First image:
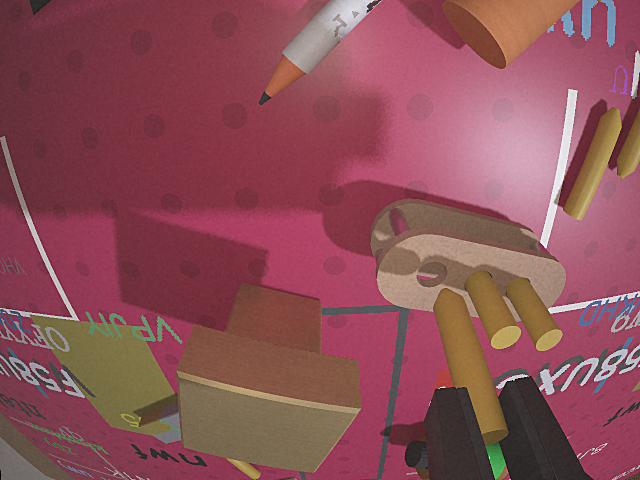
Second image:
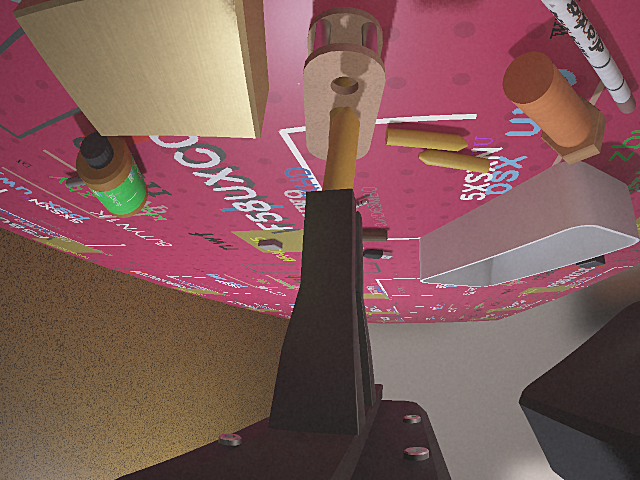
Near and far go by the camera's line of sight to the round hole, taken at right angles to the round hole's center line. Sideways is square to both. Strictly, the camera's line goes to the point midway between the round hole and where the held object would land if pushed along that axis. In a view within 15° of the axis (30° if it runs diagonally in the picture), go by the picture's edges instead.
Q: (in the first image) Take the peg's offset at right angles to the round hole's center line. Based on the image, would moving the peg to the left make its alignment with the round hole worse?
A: No
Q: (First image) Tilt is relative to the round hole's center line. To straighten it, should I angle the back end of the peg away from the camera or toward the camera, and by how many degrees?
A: Toward the camera, 4 degrees
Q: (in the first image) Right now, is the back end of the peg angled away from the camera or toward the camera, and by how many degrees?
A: Away from the camera, 4 degrees
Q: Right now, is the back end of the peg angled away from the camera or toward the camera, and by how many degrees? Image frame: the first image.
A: Away from the camera, 4 degrees
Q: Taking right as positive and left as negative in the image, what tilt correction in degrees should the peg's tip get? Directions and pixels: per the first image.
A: -2°
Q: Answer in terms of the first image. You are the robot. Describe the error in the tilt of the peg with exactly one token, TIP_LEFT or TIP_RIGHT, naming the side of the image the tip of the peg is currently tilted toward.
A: TIP_RIGHT
